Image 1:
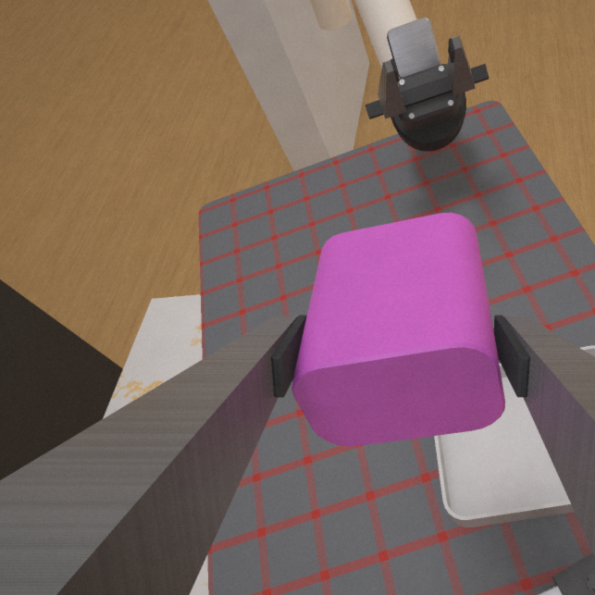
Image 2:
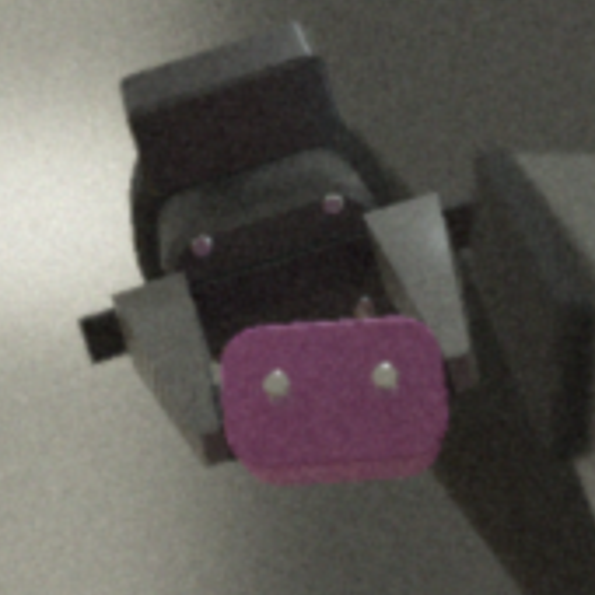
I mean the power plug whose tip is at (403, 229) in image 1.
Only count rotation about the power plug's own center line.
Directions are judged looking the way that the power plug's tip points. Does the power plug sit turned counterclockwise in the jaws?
Yes

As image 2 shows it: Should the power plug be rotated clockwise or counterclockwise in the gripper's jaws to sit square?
Counterclockwise

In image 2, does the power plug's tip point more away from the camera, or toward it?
Toward

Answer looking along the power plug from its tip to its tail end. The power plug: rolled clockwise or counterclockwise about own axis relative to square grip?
Clockwise
